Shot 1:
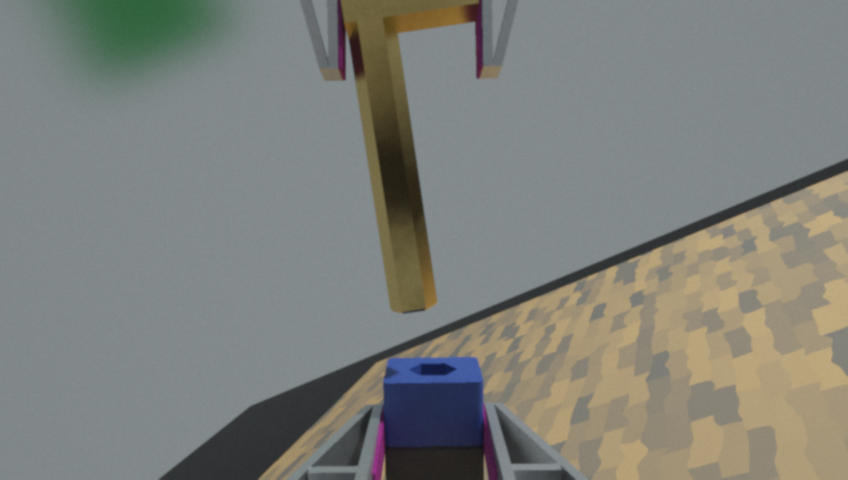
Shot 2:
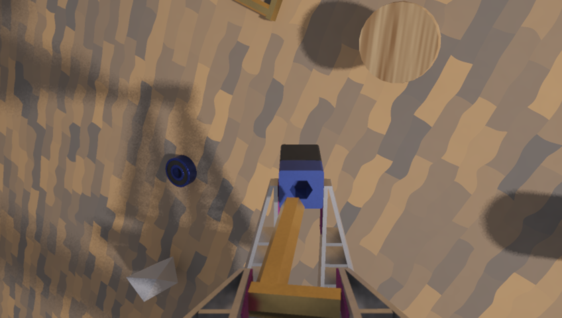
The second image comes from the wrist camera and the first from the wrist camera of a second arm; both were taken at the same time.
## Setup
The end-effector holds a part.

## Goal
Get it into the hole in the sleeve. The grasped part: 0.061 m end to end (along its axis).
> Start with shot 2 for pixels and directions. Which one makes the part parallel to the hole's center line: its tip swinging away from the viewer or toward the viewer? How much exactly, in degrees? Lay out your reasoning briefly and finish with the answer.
Tip at (293, 206)
50 mm back along its center line: (271, 285)
If it were straight, that would be at (293, 284)
The difference has a component of 1.5 px away from the viewer
At about 2.95 px/mm, that's 1.5 / 2.95 = 0.5 mm
Its tail end leans asin(0.5 / 50) = 1° that way, so its tip points toward the viewer
Answer: away, 1°
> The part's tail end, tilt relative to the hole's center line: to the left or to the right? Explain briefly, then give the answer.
Tip at (293, 206)
50 mm back along its center line: (271, 285)
If it were straight, that would be at (293, 284)
The difference has a component of 22.7 px to the left
At about 3.51 px/mm, that's 22.7 / 3.51 = 6.5 mm
Its tail end leans asin(6.5 / 50) = 7° that way, so its tip points to the right
Answer: left
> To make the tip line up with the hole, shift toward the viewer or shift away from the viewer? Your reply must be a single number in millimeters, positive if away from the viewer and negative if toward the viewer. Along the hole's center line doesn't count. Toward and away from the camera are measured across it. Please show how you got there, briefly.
Shot 2: tip at (293, 206), hole at (301, 189)
Shot 1: tip at (414, 308), hole at (432, 369)
Let g be the gap along the axis, d the offset away from shot 2's camera, and s the offset to the right in shot 2
s ≈ -3.4 mm
In shot 2 it looks 6.2 mm out along the axis: 0.41 g + 0.91 d + 0.02 s = 6.2
In shot 1 it looks 11.6 mm out along the axis: 0.96 g - 0.28 d + 0.01 s = 11.6
Solving: g = 12.5 mm, d = 1.3 mm
Answer: -1.3
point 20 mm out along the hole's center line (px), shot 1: (431, 268)
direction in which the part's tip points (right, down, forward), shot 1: [0.15, 0.98, 0.10]
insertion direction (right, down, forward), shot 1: [0.02, 1.00, 0.09]
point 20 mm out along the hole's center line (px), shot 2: (302, 211)
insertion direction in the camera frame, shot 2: [0.02, -0.34, 0.94]
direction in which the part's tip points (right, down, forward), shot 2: [0.15, -0.35, 0.92]
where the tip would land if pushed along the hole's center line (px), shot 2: (293, 192)
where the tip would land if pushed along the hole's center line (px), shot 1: (415, 371)
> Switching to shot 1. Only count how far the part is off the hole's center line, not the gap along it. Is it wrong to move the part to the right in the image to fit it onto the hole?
No
